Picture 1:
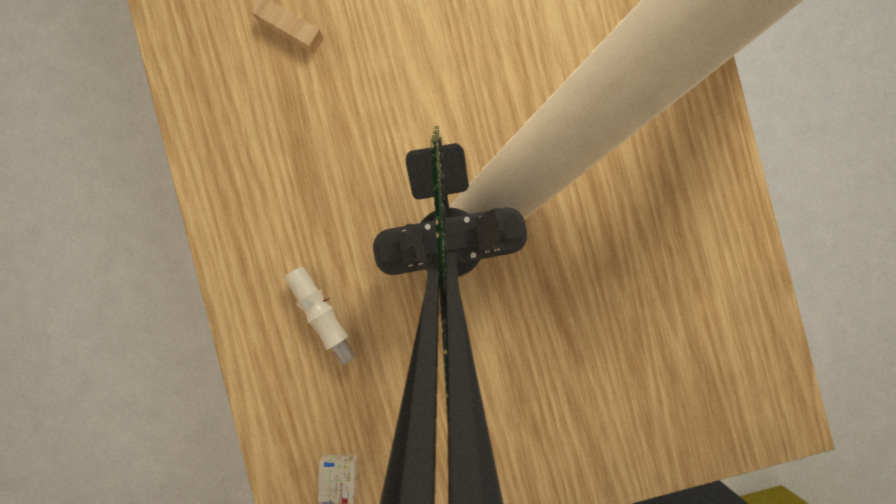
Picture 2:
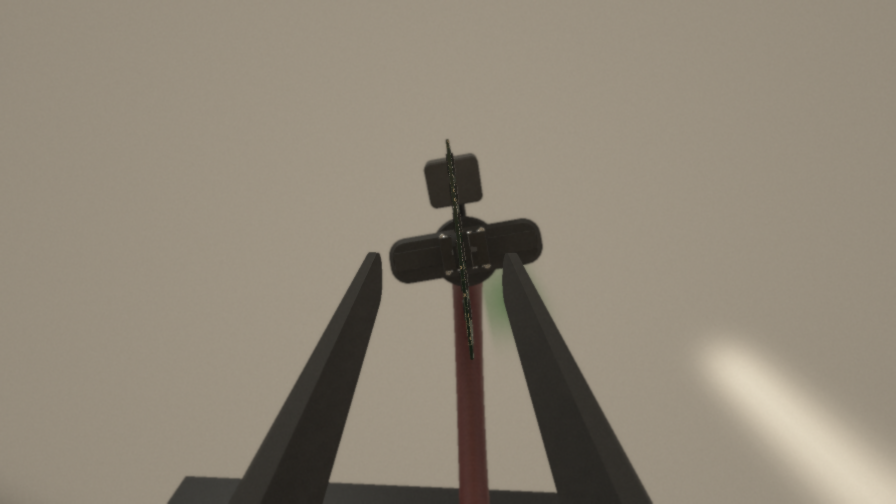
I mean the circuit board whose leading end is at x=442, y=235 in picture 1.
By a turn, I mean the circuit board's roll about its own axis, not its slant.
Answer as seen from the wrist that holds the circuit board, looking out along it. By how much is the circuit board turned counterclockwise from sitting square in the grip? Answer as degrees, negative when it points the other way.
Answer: 3.1
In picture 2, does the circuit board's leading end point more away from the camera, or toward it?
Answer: toward
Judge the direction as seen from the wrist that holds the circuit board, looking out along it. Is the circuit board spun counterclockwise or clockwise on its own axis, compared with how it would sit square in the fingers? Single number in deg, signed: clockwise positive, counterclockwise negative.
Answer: -3.1
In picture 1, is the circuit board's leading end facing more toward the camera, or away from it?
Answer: away
